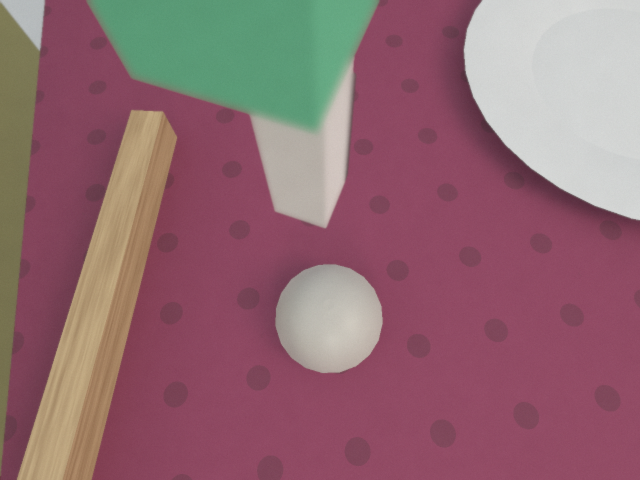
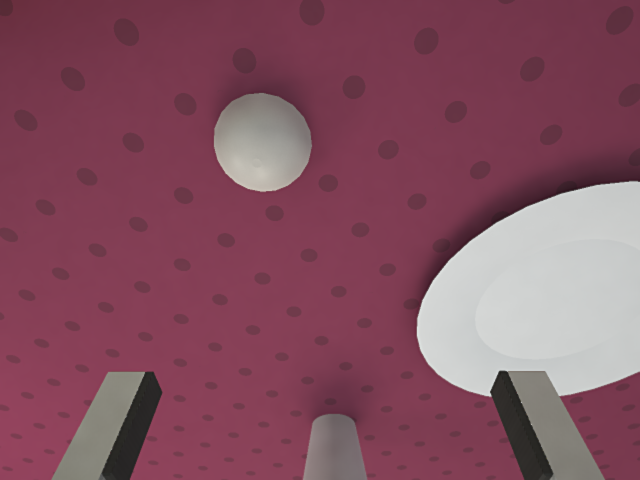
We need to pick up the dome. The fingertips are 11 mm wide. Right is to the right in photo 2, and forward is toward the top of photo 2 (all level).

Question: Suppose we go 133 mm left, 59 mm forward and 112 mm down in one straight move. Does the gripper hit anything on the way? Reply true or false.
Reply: false
